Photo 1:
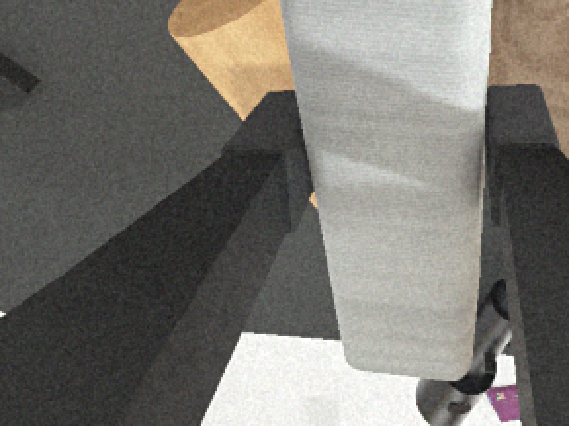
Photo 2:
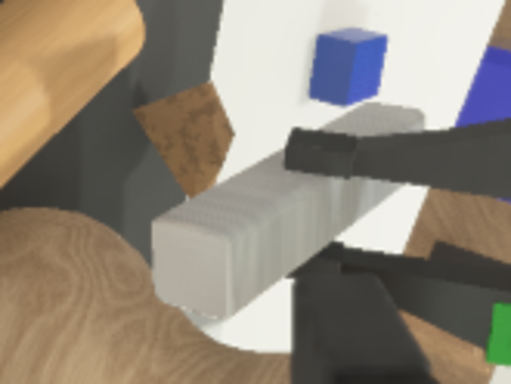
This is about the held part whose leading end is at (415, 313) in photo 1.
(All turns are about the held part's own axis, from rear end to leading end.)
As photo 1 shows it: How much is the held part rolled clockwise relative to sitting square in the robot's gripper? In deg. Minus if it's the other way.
7
